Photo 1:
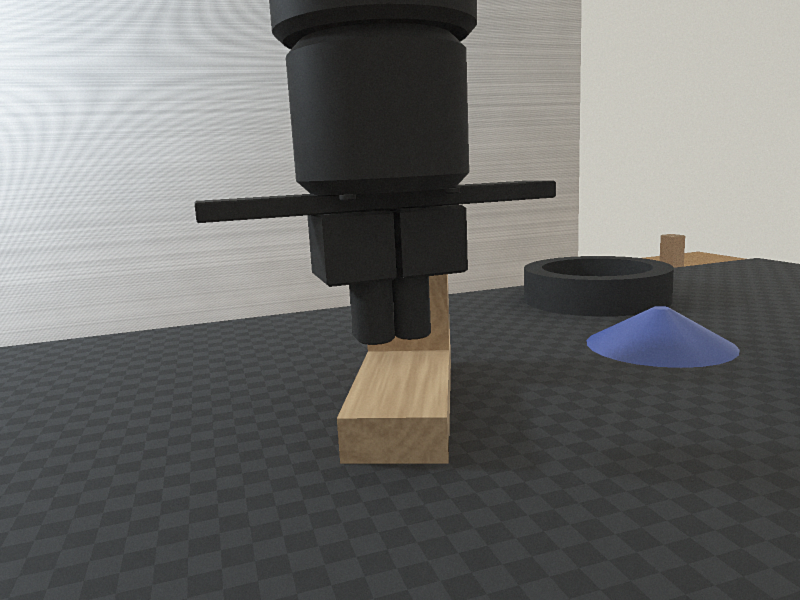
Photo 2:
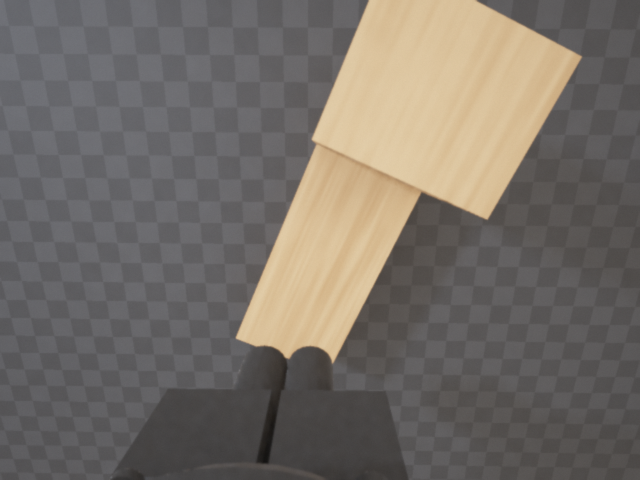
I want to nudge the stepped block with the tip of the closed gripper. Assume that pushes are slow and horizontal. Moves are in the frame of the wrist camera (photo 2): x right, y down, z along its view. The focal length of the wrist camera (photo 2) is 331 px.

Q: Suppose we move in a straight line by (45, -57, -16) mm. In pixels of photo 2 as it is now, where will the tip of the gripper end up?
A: (460, 172)

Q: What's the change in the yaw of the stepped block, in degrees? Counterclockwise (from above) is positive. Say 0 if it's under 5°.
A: 23

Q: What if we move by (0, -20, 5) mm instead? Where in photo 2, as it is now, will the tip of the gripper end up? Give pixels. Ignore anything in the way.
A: (289, 302)

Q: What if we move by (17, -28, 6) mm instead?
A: (345, 277)
